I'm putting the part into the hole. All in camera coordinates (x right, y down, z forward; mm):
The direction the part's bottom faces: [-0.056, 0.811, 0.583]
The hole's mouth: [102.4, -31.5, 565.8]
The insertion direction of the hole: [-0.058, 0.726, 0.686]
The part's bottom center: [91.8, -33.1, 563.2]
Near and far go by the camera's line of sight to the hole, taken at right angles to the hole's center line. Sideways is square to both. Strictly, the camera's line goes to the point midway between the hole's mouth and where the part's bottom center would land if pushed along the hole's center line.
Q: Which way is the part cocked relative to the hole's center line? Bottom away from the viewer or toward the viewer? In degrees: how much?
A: 7° toward

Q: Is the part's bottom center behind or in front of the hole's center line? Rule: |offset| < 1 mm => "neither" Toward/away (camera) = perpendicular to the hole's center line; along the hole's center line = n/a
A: In front

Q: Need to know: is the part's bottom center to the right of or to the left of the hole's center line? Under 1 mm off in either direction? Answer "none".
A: Left

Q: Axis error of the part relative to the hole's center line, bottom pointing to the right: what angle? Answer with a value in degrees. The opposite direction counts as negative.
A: +2
